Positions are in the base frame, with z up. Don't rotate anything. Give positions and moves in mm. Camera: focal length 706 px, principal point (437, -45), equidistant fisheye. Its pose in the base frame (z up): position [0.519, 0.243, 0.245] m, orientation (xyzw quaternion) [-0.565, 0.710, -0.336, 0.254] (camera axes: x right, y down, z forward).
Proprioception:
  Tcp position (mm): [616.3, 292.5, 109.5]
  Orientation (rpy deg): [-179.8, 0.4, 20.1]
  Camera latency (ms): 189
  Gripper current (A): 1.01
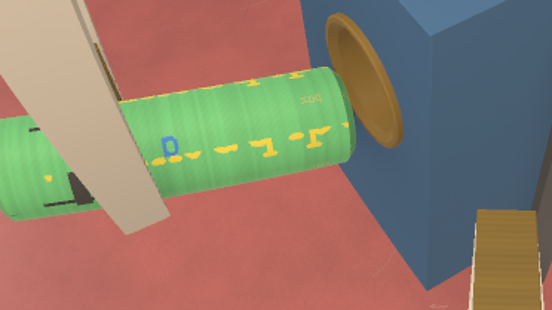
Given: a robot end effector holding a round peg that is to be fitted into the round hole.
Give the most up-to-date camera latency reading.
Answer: 189 ms
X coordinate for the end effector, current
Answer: 616.3
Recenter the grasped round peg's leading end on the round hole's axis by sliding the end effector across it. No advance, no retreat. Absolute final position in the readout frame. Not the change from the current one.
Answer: [611.1, 290.6, 125.1]
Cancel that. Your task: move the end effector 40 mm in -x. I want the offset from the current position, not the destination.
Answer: [-40.0, 0.0, 0.0]
